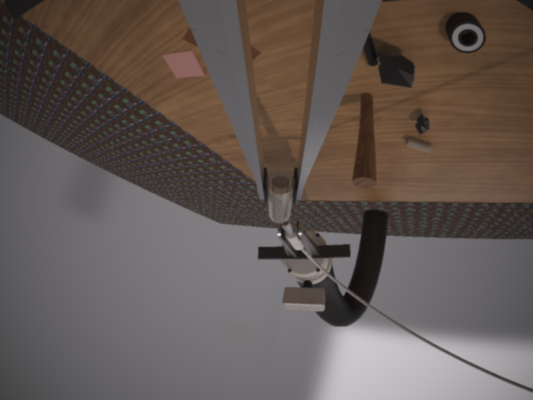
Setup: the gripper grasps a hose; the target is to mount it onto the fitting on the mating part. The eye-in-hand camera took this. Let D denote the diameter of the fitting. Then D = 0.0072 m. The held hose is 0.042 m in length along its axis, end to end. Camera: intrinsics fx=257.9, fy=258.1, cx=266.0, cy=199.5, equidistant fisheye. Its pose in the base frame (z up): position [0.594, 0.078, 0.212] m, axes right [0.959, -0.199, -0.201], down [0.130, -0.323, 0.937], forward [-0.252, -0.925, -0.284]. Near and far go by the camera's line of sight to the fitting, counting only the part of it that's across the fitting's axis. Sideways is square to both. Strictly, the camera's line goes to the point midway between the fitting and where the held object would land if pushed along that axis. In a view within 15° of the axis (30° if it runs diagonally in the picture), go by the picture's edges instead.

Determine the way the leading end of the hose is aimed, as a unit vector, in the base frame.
[-0.15, -0.98, 0.10]

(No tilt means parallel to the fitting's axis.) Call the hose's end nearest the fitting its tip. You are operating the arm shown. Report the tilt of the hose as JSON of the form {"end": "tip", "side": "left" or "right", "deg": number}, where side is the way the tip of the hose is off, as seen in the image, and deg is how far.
{"end": "tip", "side": "left", "deg": 10.8}

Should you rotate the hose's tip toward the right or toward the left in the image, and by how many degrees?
Toward the right, 10.8°

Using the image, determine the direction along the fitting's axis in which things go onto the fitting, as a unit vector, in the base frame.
[0.04, -1.00, 0.02]

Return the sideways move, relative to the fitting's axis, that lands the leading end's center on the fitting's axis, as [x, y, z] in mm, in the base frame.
[-0.8, -0.1, -1.0]

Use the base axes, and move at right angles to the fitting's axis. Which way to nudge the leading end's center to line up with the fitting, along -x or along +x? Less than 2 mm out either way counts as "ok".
ok

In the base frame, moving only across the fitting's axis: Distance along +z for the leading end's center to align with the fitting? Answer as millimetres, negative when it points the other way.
-1.0
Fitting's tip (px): [285, 222]
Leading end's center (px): [279, 213]
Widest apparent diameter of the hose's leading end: 21 px
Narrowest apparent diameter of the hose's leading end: 20 px
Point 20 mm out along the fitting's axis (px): [279, 213]
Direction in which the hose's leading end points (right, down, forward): [0.04, 0.39, 0.92]
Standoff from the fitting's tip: 24.0 mm
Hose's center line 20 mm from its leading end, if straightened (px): [272, 202]
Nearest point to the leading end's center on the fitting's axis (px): [278, 211]
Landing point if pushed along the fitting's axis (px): [286, 223]
